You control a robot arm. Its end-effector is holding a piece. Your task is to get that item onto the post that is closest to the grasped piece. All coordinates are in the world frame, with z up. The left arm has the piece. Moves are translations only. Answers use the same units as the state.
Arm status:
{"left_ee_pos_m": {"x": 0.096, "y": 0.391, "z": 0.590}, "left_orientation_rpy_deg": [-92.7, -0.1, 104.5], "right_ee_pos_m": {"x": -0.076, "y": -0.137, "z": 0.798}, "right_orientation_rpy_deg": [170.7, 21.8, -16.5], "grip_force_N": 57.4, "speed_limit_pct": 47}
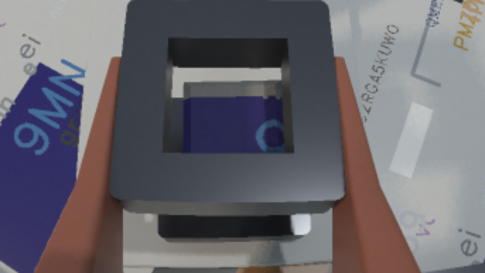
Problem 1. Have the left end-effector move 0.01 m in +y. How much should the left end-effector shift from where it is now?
{"x": 0.000, "y": 0.010, "z": 0.000}
